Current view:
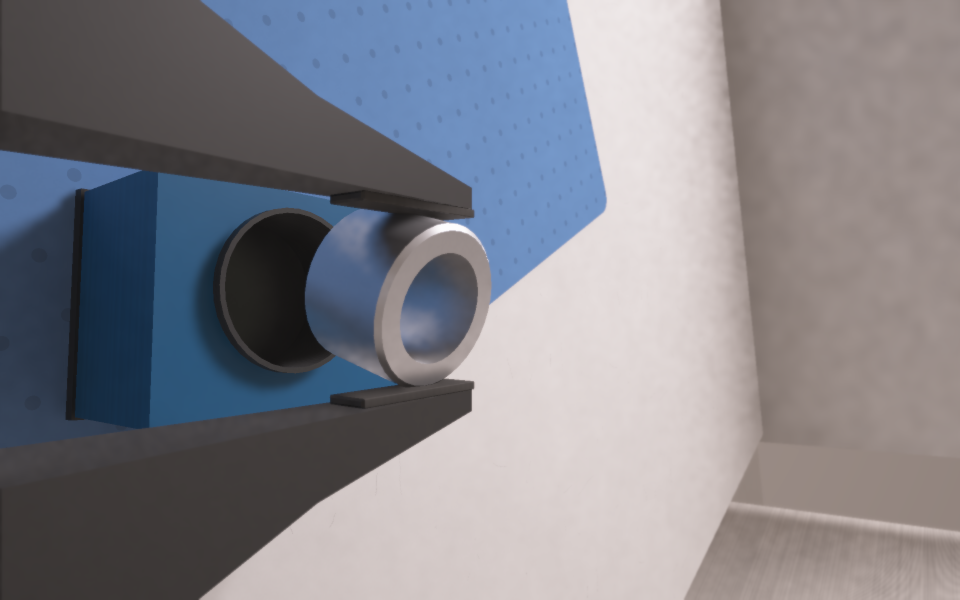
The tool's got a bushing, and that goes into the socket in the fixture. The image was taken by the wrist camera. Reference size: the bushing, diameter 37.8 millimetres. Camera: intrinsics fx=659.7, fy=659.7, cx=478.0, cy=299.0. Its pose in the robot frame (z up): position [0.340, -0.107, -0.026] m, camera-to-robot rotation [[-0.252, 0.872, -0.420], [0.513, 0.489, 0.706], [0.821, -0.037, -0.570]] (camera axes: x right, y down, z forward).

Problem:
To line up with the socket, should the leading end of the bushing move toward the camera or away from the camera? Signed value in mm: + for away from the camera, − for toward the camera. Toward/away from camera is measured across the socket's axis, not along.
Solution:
1.8

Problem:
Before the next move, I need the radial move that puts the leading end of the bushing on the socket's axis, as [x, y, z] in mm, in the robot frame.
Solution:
[-0.9, 1.5, 0.2]

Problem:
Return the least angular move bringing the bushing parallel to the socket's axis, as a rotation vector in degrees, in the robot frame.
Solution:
[11, -14, -1]

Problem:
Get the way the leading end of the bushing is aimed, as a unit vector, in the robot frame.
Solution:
[-0.27, -0.11, -0.96]

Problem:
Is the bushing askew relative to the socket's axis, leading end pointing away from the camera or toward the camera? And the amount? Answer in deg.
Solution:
Toward, 1°

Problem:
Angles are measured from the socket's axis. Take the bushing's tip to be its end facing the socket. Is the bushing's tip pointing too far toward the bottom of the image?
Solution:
No

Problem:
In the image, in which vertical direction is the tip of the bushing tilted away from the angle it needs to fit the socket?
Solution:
Up
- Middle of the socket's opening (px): (297, 290)
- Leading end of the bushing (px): (369, 283)
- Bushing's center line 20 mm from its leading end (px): (430, 305)
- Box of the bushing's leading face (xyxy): [305, 205, 423, 357]
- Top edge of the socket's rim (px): (289, 212)
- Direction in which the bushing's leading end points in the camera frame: [-0.77, -0.26, 0.58]
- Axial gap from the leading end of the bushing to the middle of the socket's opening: 32.0 mm
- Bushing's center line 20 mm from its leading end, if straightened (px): (429, 278)
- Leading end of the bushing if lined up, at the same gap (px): (375, 283)
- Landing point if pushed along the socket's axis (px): (291, 290)
